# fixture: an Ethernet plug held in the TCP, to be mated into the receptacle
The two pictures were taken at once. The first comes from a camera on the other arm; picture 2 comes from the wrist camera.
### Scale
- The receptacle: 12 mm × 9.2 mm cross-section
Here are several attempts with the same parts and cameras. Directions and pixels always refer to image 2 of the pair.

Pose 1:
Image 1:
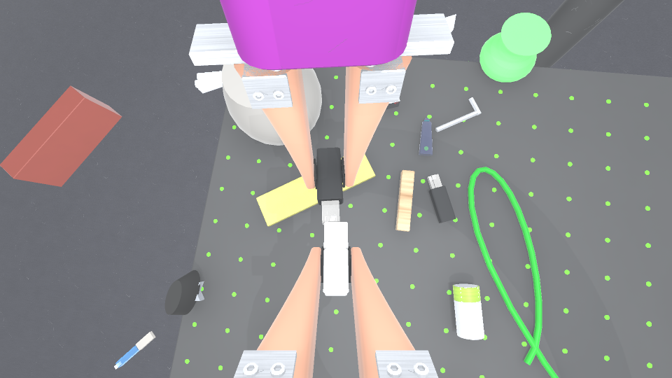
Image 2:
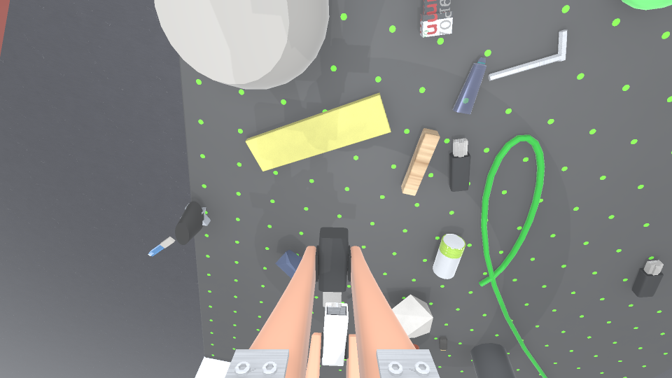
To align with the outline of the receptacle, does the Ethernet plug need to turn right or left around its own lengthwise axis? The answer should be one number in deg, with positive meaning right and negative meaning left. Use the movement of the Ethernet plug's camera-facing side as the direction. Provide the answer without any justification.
1

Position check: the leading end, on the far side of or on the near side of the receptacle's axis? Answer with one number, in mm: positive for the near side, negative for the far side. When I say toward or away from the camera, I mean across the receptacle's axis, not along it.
-3.4

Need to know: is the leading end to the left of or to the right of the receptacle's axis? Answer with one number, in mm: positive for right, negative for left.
-3.4

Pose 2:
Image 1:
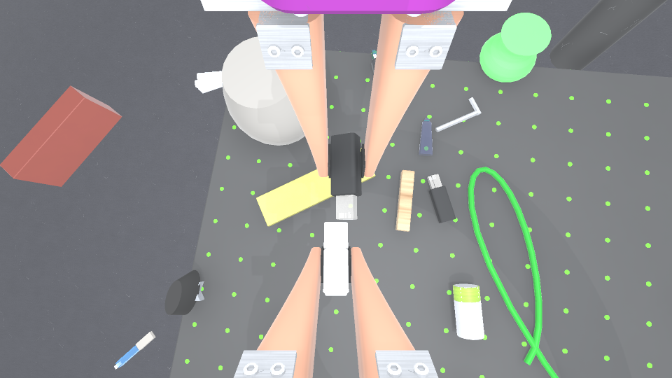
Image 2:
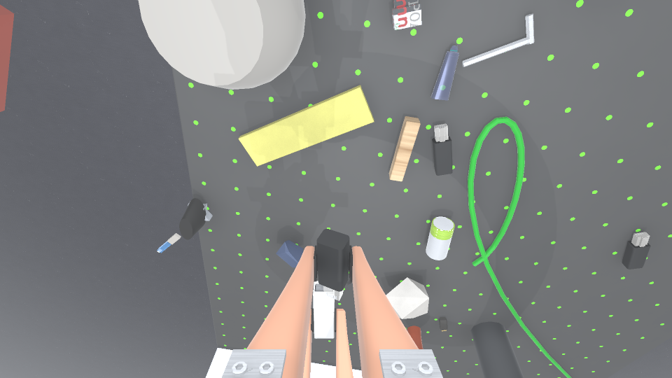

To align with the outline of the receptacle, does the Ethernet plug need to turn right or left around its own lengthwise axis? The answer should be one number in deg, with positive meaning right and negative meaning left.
25

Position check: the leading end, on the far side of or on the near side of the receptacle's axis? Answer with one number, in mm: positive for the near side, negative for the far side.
8.2

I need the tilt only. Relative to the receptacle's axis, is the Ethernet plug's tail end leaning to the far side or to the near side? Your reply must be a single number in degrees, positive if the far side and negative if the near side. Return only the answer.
-14

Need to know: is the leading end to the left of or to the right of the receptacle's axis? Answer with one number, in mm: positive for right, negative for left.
6.6
